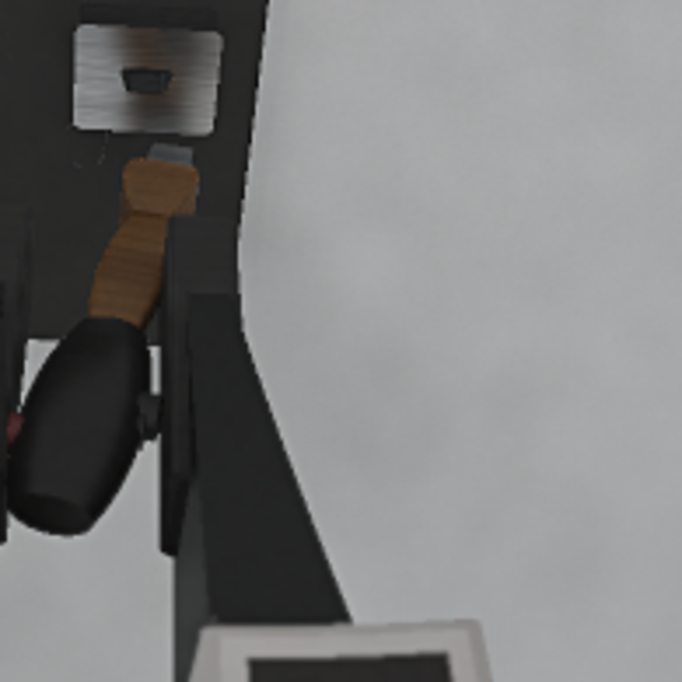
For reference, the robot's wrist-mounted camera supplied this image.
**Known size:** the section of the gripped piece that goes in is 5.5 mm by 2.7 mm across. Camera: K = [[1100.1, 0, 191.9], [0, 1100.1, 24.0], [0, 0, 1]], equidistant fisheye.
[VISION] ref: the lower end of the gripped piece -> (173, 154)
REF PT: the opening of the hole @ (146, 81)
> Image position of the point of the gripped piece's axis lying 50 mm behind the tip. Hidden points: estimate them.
(77, 435)

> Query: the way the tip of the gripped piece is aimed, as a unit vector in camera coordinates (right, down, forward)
[0.15, -0.37, 0.92]

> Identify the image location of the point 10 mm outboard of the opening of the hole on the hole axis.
(145, 127)

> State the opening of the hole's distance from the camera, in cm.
12.9 cm

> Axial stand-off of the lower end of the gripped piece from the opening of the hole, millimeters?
0.7 mm

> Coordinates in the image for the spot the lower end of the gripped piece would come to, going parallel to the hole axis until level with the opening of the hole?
(173, 151)

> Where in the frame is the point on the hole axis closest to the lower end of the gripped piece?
(146, 84)

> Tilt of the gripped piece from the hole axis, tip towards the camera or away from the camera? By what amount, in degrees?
Away, 5°

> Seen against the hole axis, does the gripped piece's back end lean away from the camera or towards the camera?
Towards

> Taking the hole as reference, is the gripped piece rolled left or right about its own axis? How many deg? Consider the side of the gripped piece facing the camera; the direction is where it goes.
Right, 1°

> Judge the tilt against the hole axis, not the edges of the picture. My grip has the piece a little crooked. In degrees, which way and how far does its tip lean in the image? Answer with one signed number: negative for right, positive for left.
-10°

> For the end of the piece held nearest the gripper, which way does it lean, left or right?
left

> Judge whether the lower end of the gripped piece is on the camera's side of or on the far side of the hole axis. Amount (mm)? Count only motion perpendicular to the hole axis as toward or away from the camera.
Far side, 9.9 mm
